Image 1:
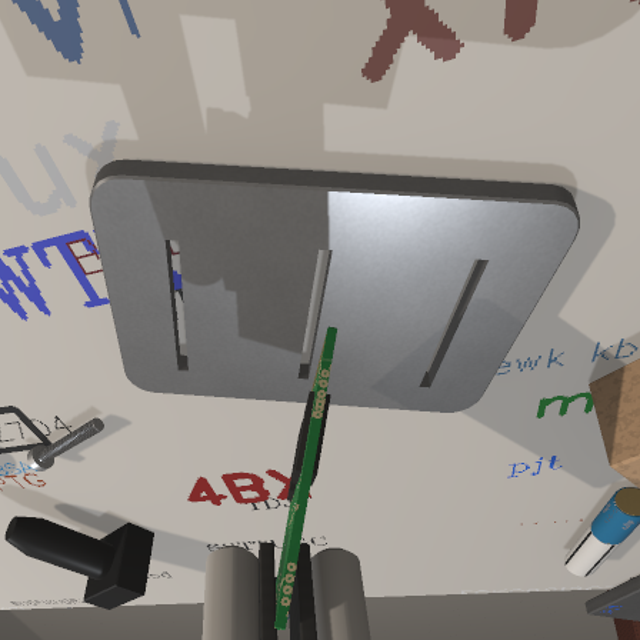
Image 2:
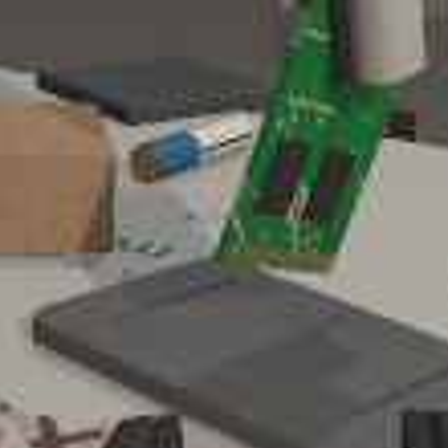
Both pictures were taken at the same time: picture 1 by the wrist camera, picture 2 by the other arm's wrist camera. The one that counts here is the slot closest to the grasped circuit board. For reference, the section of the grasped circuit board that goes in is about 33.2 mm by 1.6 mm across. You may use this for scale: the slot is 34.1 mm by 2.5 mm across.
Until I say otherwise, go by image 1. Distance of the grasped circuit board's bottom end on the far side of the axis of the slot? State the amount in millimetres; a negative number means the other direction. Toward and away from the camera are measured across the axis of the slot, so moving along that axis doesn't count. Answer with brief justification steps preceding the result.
Image 1: leading end at [320, 370], slot at [313, 322]
Image 2: leading end at [273, 267], slot at [282, 342]
Let g be the gap along the axis, d the offset away from image 1's camera, and s the offset to the right in image 1
s ≈ 1.7 mm
In image 1 it looks 8.7 mm out along the axis: 0.69 g + 0.73 d - 0.01 s = 8.7
In image 2 it looks 13.5 mm out along the axis: 0.92 g + 0.33 d + 0.21 s = 13.5
Solving: g = 15.1 mm, d = -2.4 mm
So: -2.4
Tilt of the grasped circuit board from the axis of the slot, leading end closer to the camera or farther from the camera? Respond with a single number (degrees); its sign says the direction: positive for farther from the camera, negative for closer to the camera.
-17
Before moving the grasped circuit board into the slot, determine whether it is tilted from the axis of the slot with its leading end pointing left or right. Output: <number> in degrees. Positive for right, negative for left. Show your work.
Leading end at [320, 370]
30 mm back along its center line: [294, 522]
If it were straight, that would be at [319, 507]
The difference has a component of 25.4 px left
At about 5.77 px/mm, that's 25.4 / 5.77 = 4.4 mm
Its tail end leans asin(4.4 / 30) = 8° that way, so its leading end points right
So: 8
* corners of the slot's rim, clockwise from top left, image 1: [319, 249], [332, 250], [308, 379], [297, 378]
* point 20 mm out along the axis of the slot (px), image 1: [311, 398]
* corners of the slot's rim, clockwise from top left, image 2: [214, 364], [335, 318], [345, 322], [223, 369]
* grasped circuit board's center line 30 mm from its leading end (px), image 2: [331, 113]
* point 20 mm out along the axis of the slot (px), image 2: [290, 241]
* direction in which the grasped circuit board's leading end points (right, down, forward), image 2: [-0.35, 0.92, 0.19]
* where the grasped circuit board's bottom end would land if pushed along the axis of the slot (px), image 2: [268, 343]
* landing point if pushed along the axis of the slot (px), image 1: [321, 313]
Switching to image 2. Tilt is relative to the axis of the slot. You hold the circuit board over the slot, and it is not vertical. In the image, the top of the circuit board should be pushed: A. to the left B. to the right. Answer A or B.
A
